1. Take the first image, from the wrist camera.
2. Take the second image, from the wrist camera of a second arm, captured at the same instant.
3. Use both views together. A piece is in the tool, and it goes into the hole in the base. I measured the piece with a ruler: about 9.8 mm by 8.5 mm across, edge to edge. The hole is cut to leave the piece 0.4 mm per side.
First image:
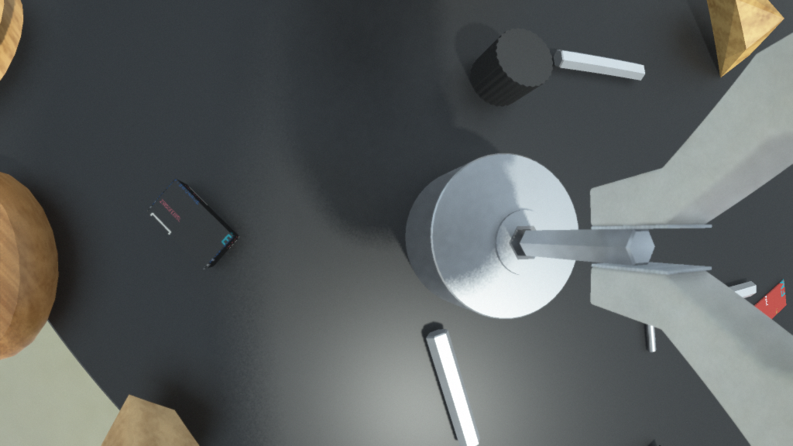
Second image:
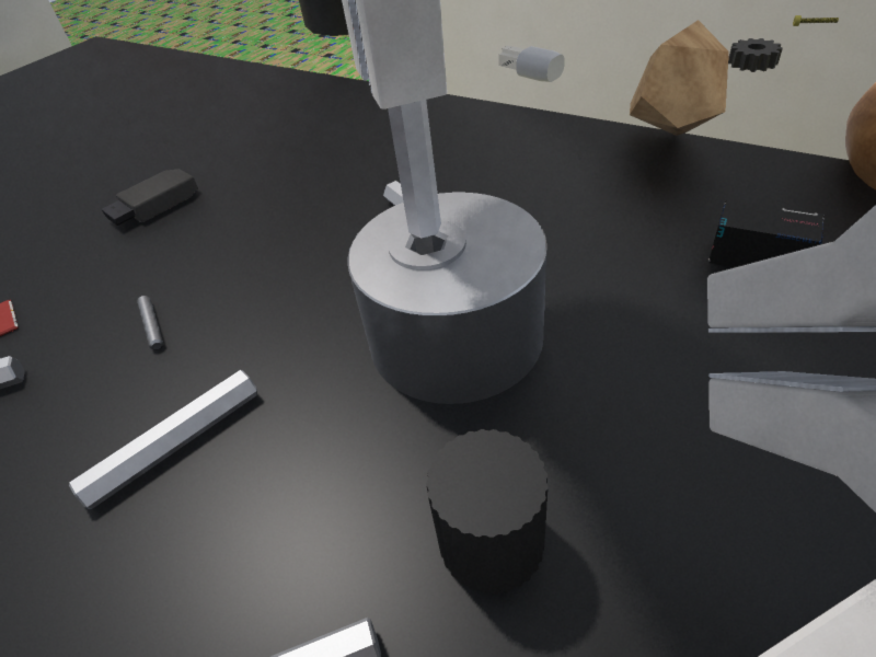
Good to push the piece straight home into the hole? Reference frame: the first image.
Yes. It's lined up and straight, so guide it straight in.
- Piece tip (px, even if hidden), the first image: [531, 242]
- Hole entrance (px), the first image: [525, 242]
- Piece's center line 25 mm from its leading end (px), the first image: [572, 244]
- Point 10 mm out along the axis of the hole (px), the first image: [540, 242]
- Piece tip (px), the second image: [425, 229]
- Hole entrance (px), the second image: [426, 241]
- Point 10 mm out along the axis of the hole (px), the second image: [422, 212]
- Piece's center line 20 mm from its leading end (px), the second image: [416, 166]
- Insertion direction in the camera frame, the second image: [0.10, 0.71, 0.70]
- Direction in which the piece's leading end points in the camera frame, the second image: [0.11, 0.72, 0.69]
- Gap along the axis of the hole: 4.0 mm
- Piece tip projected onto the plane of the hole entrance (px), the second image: [426, 241]
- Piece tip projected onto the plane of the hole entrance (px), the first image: [525, 242]
